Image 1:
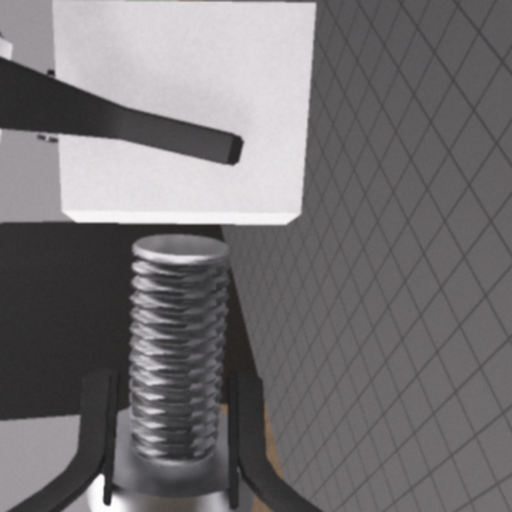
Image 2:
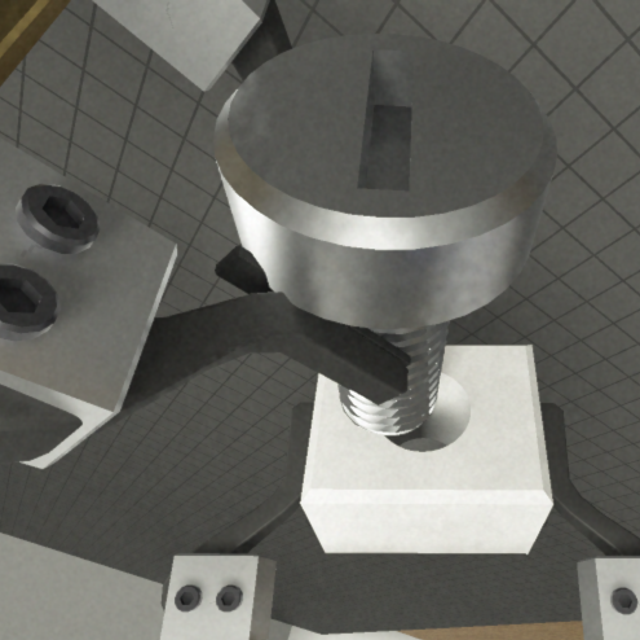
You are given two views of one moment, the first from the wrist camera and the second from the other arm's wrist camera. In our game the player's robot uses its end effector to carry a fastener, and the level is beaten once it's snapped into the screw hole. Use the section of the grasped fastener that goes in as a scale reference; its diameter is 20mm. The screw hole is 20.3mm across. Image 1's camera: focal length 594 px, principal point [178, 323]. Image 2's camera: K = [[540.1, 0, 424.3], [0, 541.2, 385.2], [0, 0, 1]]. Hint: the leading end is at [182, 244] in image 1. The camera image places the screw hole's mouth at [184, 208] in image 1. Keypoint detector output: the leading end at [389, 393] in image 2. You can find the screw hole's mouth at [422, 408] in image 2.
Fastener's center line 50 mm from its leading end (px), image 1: [172, 463]
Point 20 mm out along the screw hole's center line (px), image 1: [182, 303]
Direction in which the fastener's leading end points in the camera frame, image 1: [0.04, -0.94, -0.35]
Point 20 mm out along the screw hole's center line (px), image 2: [422, 350]
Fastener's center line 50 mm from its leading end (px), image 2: [388, 182]
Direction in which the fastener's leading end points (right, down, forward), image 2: [-0.06, 0.53, 0.84]
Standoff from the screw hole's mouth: 6 mm
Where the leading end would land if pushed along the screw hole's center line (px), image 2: [390, 410]
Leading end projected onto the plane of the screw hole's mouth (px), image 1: [182, 212]
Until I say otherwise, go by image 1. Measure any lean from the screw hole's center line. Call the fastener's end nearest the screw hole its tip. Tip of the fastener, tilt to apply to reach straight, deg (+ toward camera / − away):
-3°
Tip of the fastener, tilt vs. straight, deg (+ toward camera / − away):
3°
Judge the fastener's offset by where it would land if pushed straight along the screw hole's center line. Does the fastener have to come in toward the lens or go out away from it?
out
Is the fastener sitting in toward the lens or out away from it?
in
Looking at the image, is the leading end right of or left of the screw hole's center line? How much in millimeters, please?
0 mm
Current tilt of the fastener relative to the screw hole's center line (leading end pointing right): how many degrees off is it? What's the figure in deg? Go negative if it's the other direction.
2
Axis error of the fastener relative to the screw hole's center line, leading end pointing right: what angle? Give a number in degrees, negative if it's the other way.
2
